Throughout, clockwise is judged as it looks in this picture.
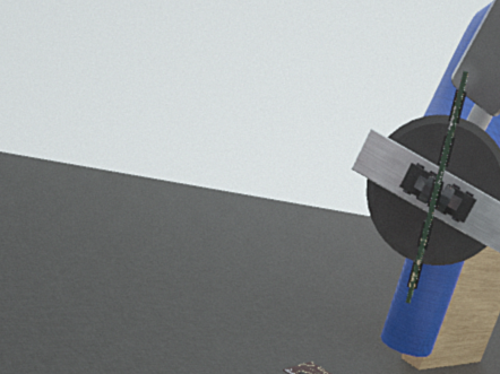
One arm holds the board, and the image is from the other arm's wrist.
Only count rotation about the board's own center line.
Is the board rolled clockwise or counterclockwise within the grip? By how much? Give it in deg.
14.4 degrees counterclockwise
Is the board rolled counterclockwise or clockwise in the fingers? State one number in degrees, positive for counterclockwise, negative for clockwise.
14.4
